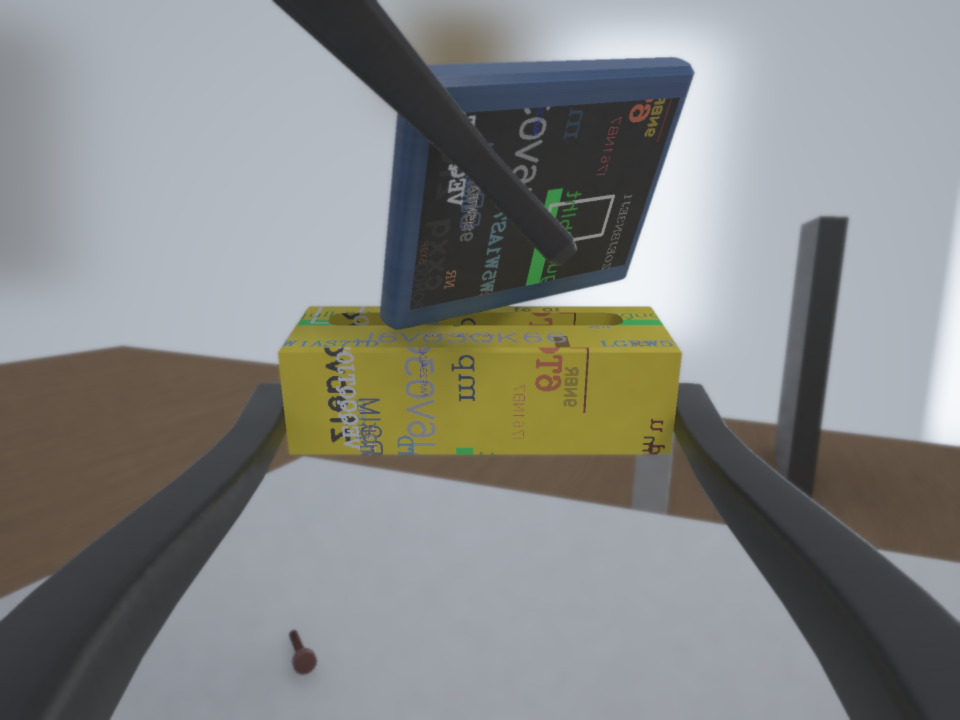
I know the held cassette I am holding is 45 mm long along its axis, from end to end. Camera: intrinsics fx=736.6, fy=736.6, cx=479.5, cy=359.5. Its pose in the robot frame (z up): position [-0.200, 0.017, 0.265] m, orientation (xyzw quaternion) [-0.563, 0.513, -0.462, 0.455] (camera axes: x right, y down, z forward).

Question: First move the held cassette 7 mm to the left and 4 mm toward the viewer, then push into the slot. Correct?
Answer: No. Swing the held cassette's rear end 9° to the left and 16° away from the viewer, pivoting on its leading end. Roll it 32° clockwise, as seen from its rear end. Then make that move, and push it straight in.
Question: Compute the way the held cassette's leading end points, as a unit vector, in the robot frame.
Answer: [0.50, 0.13, -0.86]
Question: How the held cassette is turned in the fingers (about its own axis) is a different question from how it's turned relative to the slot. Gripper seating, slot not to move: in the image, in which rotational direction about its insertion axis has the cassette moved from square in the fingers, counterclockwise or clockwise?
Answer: Counterclockwise
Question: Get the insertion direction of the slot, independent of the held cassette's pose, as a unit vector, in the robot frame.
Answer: [0.24, -0.04, -0.97]
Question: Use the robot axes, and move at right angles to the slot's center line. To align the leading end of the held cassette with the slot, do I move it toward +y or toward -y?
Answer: +y
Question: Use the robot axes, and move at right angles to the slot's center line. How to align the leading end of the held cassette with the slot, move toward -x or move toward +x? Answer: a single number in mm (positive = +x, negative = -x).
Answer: -4
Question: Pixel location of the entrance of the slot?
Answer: (475, 318)
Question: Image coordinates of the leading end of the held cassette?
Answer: (512, 297)
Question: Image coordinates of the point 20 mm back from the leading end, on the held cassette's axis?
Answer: (532, 205)
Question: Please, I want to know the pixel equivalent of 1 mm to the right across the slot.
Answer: 5.2
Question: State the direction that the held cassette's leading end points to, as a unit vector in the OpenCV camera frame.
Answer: [-0.15, 0.76, 0.63]
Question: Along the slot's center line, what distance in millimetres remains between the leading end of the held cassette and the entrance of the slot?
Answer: 3 mm
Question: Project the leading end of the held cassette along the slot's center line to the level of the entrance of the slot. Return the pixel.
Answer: (511, 311)
